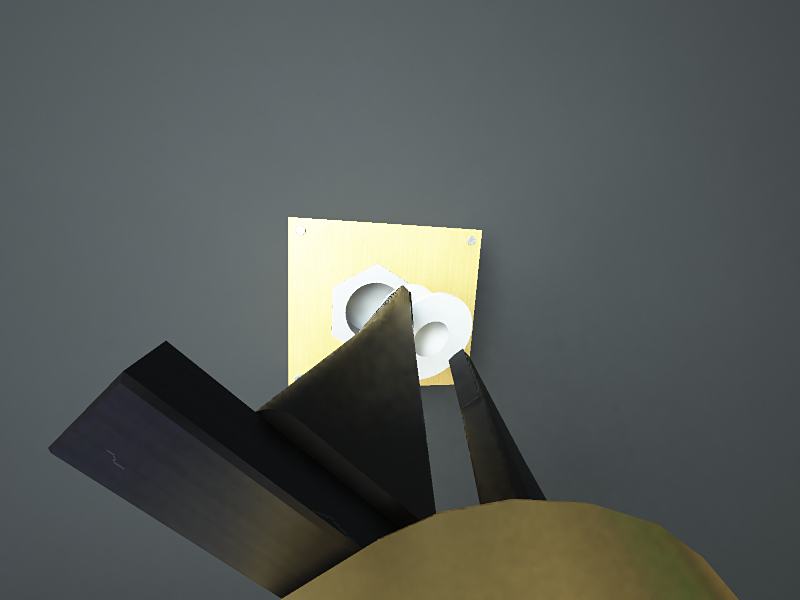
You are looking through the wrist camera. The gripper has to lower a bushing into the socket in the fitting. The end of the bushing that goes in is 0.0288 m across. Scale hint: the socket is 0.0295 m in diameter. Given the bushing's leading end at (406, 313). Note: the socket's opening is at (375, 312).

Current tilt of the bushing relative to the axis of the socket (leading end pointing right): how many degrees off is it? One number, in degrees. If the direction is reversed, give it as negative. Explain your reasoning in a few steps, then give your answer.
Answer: Leading end at (406, 313)
20 mm back along its center line: (428, 336)
If it were straight, that would be at (417, 325)
The difference has a component of 12.2 px right
At about 2.46 px/mm, that's 12.2 / 2.46 = 5.0 mm
Its rear end leans asin(5.0 / 20) = 14° that way, so its leading end points left
=> -14
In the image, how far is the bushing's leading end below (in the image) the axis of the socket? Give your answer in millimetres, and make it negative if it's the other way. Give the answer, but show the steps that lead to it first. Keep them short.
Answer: Leading end at (406, 313), socket at (375, 312)
Gap along the axis ≈ 16.5 mm
Pushed straight in, it lands at (400, 306)
Its miss has a component of 5.3 px up in the image
Scale that way ≈ 1.99 px/mm
Offset = 5.3 / 1.99 = 2.7 mm
=> -2.7
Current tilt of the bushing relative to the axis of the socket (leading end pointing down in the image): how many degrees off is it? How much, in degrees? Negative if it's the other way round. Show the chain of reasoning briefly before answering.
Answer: Leading end at (406, 313)
20 mm back along its center line: (428, 336)
If it were straight, that would be at (417, 325)
The difference has a component of 13.3 px down in the image
At about 2.44 px/mm, that's 13.3 / 2.44 = 5.5 mm
Its rear end leans asin(5.5 / 20) = 16° that way, so its leading end points up in the image
=> -16
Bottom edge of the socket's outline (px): (376, 341)
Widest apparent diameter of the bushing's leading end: 64 px
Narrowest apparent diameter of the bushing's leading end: 50 px
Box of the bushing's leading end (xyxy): [376, 284, 434, 341]
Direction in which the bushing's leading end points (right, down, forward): [-0.42, -0.43, 0.80]
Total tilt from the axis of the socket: 22°
